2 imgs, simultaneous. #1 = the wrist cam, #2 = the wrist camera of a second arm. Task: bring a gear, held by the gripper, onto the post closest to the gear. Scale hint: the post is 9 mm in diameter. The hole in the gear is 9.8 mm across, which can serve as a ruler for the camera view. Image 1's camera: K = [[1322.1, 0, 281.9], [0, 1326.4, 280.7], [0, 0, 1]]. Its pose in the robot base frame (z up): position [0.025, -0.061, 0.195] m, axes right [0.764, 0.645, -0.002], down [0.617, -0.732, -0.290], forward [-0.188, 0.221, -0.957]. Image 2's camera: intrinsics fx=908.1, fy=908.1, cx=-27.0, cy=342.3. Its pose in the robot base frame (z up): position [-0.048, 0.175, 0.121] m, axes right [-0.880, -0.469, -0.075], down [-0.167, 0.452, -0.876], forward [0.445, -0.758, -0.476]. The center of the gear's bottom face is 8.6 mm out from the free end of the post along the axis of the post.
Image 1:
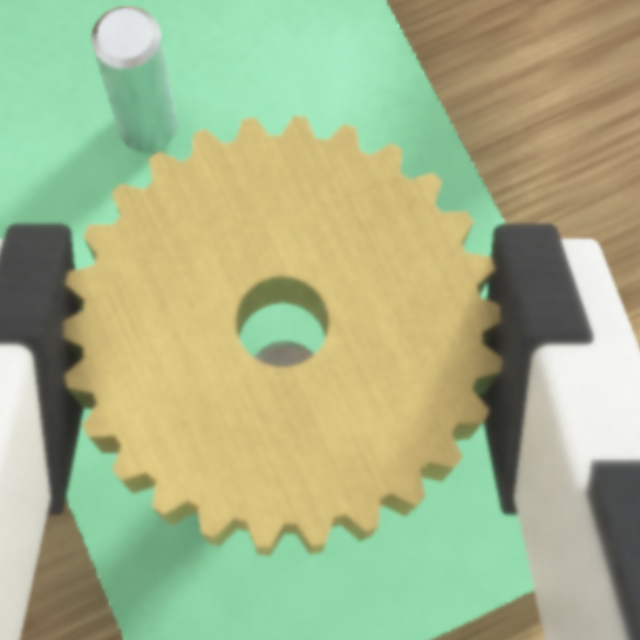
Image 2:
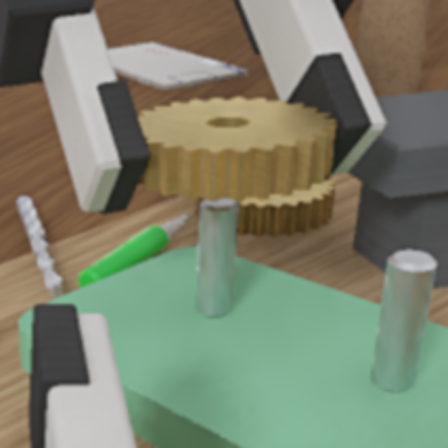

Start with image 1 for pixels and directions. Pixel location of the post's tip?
[285, 375]
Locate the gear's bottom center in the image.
[282, 345]
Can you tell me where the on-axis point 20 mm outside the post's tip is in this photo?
[285, 332]
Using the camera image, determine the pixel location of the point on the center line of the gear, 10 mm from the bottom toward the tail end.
[282, 323]
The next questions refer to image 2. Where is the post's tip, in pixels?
[219, 201]
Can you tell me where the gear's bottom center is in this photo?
[225, 168]
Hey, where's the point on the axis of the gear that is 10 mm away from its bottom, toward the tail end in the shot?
[227, 126]
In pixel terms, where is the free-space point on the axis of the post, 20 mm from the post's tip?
[224, 119]
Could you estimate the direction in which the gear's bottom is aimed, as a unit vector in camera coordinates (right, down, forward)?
[0.08, 0.88, 0.47]
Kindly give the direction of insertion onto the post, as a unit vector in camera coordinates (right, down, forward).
[0.08, 0.88, 0.48]
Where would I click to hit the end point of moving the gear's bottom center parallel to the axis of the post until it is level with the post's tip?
[223, 202]
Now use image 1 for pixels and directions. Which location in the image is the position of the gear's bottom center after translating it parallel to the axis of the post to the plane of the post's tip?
[282, 363]
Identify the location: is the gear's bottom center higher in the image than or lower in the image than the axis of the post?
Higher
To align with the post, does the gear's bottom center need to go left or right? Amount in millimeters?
0 mm
